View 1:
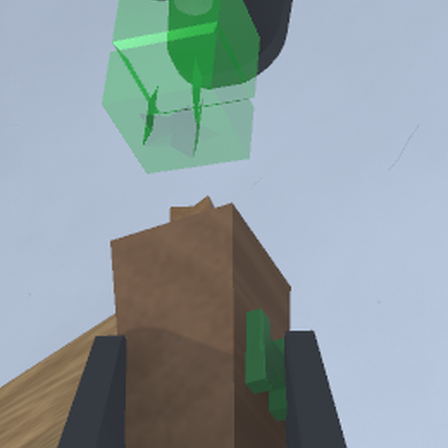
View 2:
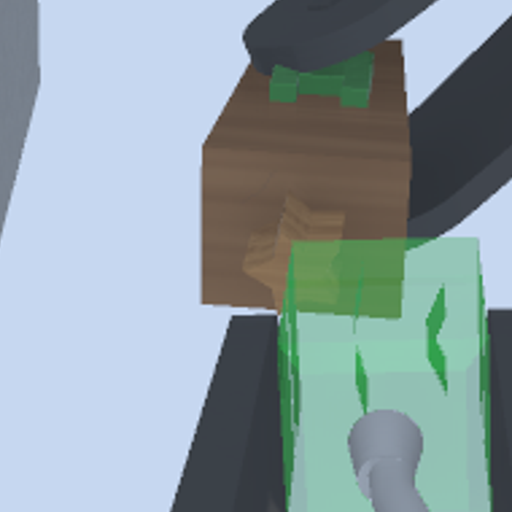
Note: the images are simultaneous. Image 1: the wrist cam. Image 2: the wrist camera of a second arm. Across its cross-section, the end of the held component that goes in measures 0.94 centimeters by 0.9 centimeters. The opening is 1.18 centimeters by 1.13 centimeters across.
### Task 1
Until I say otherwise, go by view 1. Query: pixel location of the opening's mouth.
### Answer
(177, 132)
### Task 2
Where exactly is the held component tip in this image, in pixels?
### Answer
(201, 217)
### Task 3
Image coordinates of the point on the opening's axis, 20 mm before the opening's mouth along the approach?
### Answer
(161, 256)
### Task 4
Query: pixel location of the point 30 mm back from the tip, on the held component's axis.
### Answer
(206, 406)
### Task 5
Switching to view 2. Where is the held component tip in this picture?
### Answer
(294, 276)
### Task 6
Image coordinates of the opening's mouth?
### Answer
(387, 321)
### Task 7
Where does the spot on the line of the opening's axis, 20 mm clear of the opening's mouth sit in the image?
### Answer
(388, 242)
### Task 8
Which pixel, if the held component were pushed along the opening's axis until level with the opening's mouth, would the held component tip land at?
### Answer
(289, 310)
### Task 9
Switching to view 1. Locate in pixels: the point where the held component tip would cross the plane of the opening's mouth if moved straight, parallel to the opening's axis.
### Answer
(206, 167)
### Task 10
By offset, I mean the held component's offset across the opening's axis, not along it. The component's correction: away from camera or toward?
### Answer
Toward the camera.
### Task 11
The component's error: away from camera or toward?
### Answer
Away from the camera.
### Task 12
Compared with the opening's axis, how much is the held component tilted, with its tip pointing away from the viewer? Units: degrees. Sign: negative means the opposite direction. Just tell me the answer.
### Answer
6.0
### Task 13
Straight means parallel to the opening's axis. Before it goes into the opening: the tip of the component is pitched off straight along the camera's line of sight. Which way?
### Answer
Away from the lens
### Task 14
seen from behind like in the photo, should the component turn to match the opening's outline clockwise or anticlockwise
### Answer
clockwise
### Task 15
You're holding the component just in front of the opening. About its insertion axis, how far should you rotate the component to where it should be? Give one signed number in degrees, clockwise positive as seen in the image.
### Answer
+5.2°
